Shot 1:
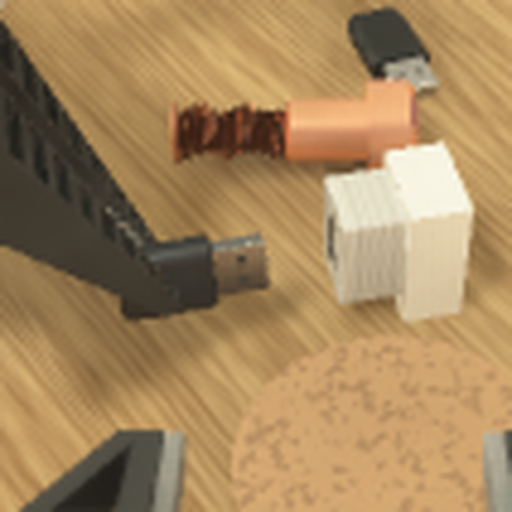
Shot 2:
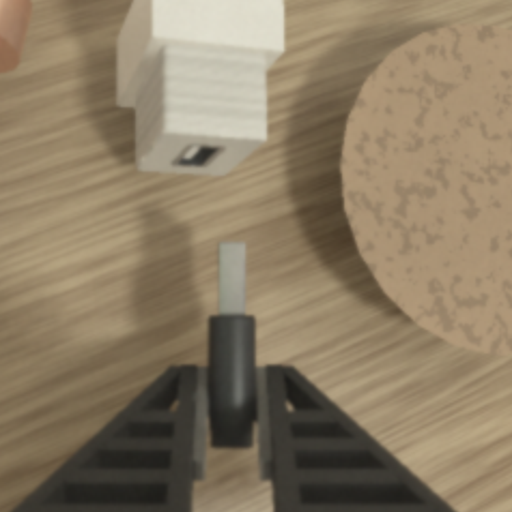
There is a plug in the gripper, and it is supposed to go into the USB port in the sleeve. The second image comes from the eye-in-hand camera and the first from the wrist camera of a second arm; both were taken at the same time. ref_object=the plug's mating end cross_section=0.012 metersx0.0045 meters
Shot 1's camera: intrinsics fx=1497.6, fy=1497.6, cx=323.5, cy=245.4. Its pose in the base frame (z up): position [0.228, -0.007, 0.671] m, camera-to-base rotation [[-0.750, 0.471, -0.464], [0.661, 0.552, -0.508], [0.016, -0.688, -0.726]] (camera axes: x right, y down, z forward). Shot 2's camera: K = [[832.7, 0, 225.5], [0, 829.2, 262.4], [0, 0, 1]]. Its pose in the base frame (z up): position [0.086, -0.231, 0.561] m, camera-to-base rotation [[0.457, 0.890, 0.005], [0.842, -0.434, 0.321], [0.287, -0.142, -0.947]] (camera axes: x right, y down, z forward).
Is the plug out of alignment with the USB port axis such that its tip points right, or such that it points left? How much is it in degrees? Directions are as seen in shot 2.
Right, 1°

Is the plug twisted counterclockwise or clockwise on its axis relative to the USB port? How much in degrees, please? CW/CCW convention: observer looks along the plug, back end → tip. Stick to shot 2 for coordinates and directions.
Counterclockwise, 17°

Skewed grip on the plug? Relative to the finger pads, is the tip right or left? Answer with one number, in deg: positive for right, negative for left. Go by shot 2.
0

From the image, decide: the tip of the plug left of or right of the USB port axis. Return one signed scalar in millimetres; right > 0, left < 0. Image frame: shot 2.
5.8

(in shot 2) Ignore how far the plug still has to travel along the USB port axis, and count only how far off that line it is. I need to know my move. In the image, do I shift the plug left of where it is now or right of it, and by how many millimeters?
Left of it, 5.8 mm

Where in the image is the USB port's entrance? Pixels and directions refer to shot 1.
(332, 241)

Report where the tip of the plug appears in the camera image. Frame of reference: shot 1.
(266, 260)

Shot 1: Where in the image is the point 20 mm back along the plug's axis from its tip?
(177, 276)

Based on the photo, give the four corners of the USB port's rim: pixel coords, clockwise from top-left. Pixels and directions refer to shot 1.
(330, 215), (335, 230), (334, 267), (329, 252)

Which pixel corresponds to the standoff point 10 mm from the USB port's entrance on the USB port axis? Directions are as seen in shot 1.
(289, 248)

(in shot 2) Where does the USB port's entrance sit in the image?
(197, 156)

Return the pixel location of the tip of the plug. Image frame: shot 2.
(231, 246)

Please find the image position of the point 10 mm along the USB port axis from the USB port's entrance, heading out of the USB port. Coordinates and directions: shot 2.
(197, 211)

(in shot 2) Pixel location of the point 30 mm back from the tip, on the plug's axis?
(231, 423)

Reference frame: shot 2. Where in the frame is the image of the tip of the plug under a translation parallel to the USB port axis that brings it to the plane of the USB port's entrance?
(230, 153)

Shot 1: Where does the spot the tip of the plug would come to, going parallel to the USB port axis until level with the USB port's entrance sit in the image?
(338, 248)

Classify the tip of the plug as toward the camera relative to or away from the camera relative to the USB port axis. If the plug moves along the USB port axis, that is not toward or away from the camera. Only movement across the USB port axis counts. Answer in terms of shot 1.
Toward

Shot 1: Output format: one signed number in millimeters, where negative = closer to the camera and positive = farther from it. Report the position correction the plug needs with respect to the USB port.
5.7

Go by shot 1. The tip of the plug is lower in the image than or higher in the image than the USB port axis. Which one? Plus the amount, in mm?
Lower, 1.7 mm
